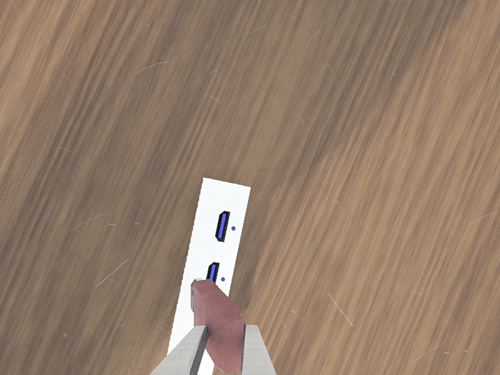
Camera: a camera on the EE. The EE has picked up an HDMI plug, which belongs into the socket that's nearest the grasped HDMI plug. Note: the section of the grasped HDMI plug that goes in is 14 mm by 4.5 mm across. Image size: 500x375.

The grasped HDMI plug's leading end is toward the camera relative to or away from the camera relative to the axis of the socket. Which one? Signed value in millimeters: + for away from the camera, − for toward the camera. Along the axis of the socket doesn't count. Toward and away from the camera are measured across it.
0.3

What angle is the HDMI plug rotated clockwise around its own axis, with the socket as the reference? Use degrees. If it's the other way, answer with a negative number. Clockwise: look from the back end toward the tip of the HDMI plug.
-12.7

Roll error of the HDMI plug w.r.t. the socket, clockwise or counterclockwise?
Counterclockwise

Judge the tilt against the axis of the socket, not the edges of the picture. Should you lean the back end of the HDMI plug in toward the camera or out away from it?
toward

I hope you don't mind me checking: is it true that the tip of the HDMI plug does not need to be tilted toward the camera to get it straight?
Yes

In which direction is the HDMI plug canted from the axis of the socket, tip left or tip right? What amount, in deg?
Left, 16.9°

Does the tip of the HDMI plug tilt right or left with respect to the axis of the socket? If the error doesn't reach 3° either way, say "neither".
Left

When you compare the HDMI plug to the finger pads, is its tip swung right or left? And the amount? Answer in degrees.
Left, 25.7°
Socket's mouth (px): (211, 277)
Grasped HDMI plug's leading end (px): (196, 295)
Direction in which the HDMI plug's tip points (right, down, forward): [-0.42, -0.09, 0.90]
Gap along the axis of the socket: 21.4 mm
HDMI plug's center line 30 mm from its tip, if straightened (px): (194, 330)
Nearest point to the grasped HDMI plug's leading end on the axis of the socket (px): (213, 293)
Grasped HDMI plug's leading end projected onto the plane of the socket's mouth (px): (196, 278)
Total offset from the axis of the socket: 6.7 mm
